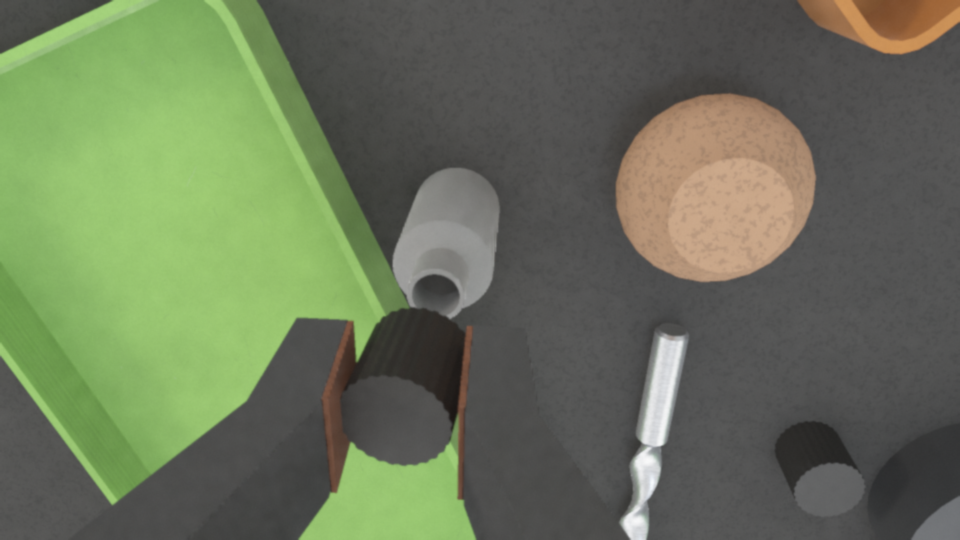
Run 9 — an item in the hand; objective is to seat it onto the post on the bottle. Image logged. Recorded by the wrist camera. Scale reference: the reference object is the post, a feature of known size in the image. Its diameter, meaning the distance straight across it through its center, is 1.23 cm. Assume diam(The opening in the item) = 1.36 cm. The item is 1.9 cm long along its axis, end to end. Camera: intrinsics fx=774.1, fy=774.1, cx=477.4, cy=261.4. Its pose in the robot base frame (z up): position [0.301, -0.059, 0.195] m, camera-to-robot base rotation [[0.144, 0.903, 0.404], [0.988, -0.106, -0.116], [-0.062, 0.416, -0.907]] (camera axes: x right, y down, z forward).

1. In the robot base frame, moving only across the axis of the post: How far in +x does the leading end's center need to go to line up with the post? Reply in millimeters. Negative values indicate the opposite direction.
0.4
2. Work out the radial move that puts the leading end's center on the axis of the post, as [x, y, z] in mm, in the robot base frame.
[0.4, 0.1, 0.0]
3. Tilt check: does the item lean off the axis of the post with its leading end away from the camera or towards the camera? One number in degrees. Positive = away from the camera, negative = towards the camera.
-7.2
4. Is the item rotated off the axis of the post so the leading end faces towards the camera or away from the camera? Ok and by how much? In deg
7.2 deg towards
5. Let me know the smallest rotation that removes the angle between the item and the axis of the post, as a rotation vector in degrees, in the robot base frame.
[-7, -5, 0]
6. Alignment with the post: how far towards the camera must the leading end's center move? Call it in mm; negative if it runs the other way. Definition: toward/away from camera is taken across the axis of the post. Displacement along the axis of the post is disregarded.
-0.3
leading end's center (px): (421, 350)
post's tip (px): (435, 295)
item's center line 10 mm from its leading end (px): (407, 385)
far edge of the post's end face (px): (429, 320)
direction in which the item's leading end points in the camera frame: [0.17, -0.50, 0.85]
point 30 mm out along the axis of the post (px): (416, 374)
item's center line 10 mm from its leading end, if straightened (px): (413, 381)
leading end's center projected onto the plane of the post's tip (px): (435, 294)
